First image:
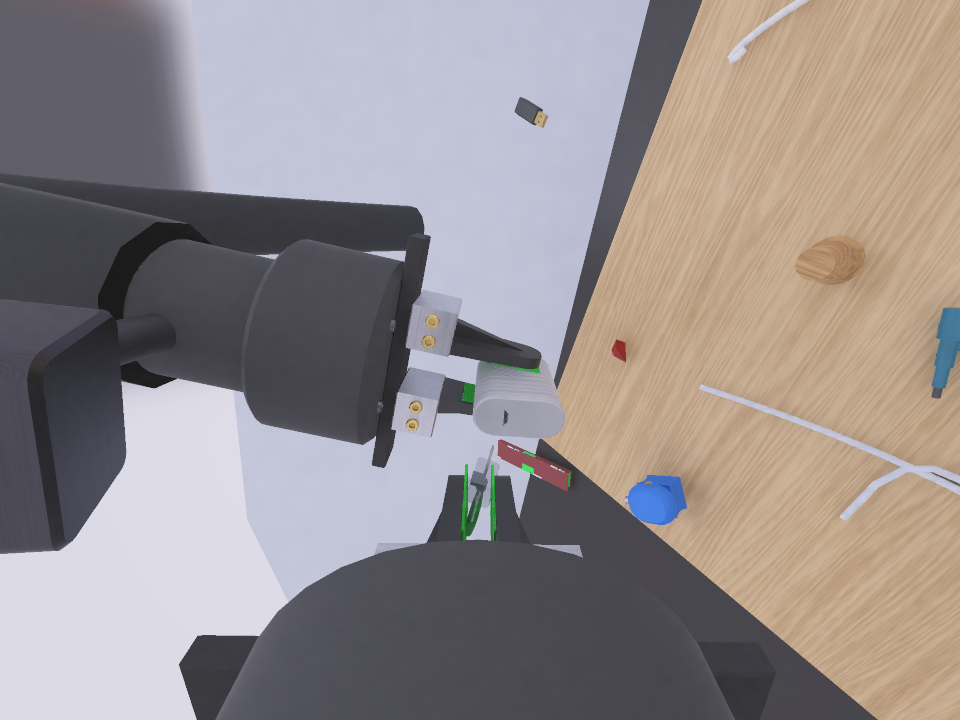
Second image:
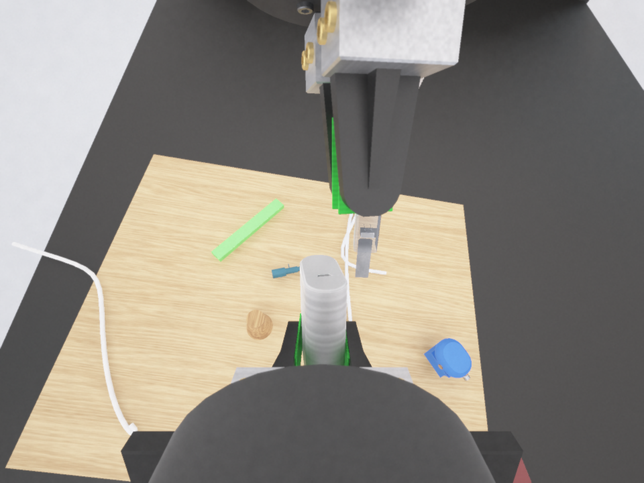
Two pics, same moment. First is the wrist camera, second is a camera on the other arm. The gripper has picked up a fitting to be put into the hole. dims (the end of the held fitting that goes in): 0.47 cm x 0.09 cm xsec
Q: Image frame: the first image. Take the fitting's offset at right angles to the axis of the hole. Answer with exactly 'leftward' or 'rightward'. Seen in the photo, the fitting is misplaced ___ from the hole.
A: leftward
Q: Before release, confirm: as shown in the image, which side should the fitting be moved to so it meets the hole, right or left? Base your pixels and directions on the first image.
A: Right
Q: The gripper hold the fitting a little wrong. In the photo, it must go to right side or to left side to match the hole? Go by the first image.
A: Right side
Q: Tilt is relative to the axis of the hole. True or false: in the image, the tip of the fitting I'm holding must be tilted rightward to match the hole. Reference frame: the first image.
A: False
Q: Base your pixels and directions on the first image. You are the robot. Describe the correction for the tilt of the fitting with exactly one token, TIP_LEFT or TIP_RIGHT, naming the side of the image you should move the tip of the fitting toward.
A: TIP_LEFT
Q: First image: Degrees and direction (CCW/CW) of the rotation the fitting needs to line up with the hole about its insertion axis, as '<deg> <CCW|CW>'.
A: 11 CCW
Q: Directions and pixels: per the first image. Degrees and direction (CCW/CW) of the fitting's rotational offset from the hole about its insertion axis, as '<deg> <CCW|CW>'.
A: 11 CW
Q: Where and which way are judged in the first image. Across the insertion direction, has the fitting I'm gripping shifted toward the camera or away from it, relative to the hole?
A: It has shifted away from the camera.
